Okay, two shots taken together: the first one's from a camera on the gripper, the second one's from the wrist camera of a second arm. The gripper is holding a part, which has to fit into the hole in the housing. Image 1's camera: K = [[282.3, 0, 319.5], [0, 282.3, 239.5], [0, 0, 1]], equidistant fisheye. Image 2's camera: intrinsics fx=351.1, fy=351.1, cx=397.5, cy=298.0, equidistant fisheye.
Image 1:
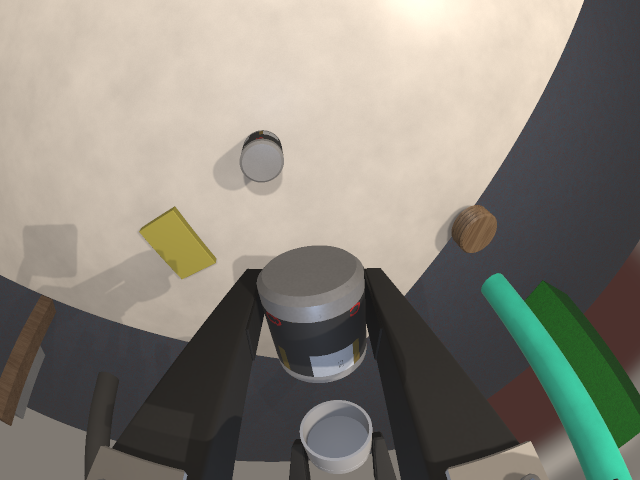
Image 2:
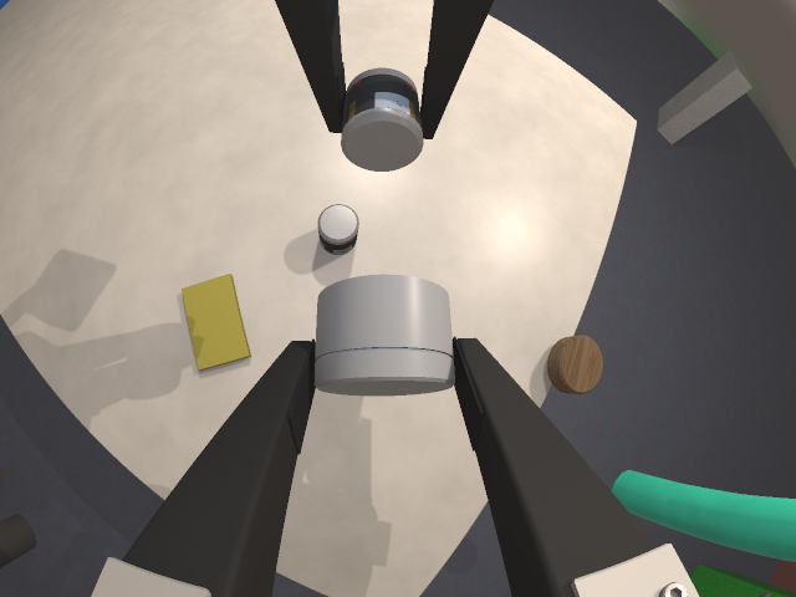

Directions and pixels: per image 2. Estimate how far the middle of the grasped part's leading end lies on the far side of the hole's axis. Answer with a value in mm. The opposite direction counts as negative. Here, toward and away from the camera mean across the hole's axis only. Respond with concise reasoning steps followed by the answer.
Image 2: leading end at (382, 148), hole at (383, 302)
Image 1: leading end at (322, 351), hole at (335, 428)
Let g be the gap along the axis, d the offset away from image 2's camera, and s the offset to the right in image 2
s ≈ 0.0 mm
In image 2 it looks 60.2 mm out along the axis: 0.94 g - 0.35 d = 60.2
In image 1 it looks 29.8 mm out along the axis: 0.44 g + 0.89 d - 0.08 s = 29.8
Solving: g = 64.6 mm, d = 1.5 mm
Answer: 1.5
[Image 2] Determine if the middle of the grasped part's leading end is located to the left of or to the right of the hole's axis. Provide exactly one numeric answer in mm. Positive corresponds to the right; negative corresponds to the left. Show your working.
Leading end at (382, 148), hole at (383, 302)
Gap along the axis ≈ 64.8 mm
Pushed straight in, it lands at (383, 303)
Its miss has a component of 0.1 px to the right
Scale that way ≈ 3.35 px/mm
Offset = 0.1 / 3.35 = 0.0 mm
Answer: 0.0
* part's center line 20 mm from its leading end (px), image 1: (315, 311)
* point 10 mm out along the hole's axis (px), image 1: (334, 420)
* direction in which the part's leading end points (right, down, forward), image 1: [0.12, 0.90, 0.43]
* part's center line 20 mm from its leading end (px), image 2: (381, 116)
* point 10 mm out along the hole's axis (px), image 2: (383, 271)
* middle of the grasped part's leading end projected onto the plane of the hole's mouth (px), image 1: (335, 426)
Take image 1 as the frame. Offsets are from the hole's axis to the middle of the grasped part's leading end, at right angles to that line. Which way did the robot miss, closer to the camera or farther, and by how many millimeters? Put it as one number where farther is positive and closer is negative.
+1.3 mm
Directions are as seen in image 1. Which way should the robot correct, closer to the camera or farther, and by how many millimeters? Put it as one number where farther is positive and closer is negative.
-1.3 mm
